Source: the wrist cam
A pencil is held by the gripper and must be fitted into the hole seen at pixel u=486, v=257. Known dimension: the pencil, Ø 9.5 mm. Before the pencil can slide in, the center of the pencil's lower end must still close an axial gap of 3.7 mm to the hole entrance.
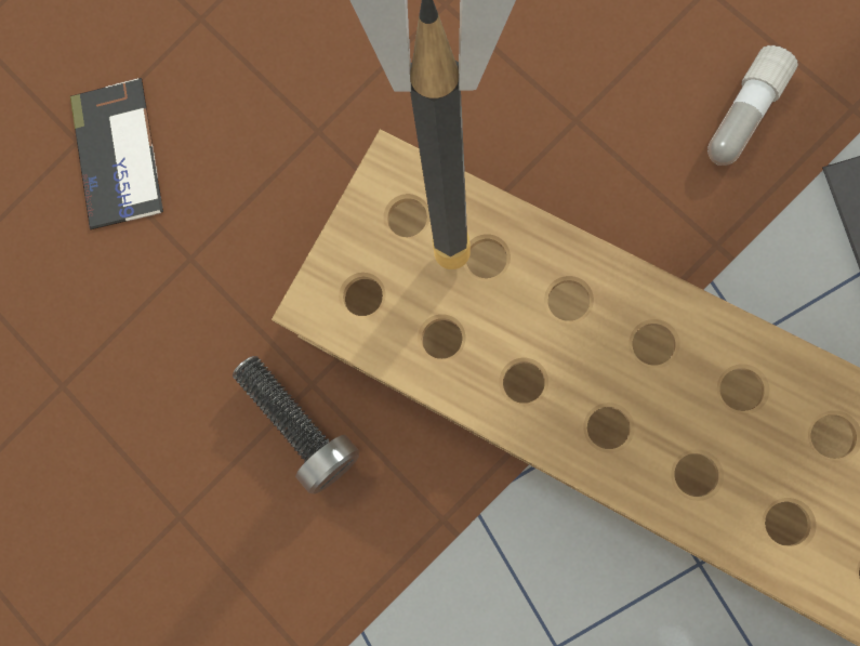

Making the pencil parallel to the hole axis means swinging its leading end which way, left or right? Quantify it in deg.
Right, 4°
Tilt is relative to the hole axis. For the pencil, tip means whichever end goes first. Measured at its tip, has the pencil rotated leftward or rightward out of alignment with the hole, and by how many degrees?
Leftward, 4°
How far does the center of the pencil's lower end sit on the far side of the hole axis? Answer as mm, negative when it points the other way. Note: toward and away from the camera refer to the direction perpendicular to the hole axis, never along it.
+2.5
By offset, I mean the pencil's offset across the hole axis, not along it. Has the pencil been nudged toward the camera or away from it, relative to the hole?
Away from it
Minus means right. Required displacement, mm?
-8.5 mm
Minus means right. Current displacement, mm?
8.5 mm
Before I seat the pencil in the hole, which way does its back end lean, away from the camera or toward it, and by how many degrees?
Away from the camera, by 4 degrees.
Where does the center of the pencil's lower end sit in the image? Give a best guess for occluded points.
[452, 253]
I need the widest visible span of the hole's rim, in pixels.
41 px
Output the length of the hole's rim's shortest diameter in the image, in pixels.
39 px
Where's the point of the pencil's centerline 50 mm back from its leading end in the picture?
[444, 170]
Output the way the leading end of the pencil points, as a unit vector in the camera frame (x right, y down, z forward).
[0.06, 0.20, 0.98]
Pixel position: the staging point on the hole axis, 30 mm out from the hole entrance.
[479, 223]
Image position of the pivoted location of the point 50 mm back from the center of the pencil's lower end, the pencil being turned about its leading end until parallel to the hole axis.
[429, 188]
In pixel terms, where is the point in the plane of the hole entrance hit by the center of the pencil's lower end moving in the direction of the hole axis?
[453, 257]
